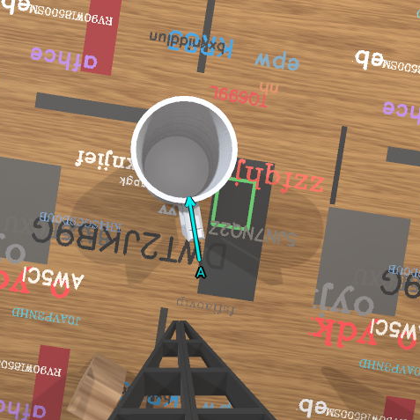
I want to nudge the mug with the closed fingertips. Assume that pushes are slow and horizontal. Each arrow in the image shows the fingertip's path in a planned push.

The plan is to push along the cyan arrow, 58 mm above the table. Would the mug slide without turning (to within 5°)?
Yes
